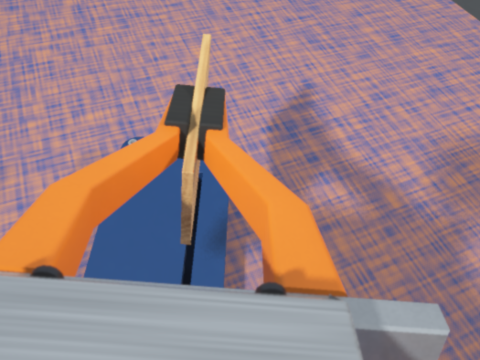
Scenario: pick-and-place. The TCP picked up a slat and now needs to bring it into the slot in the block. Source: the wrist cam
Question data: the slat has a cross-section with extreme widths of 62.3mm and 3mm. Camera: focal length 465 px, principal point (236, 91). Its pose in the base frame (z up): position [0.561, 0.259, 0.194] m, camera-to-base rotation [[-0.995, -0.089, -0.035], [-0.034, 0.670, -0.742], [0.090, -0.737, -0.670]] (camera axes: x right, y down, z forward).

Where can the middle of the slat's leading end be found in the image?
(195, 165)
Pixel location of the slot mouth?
(192, 231)
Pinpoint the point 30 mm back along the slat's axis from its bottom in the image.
(198, 106)
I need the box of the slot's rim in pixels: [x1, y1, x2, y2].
[178, 171, 202, 306]
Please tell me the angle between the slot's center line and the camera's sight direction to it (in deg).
31°
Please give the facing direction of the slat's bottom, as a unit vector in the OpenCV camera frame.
[-0.09, 0.74, 0.67]
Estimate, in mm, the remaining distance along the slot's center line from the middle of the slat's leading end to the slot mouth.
44.0 mm
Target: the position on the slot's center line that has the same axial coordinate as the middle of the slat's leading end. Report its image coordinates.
(195, 166)
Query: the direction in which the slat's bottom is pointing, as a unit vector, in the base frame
[0.00, 0.00, -1.00]
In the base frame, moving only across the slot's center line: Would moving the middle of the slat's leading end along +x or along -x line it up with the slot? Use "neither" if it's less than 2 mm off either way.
neither
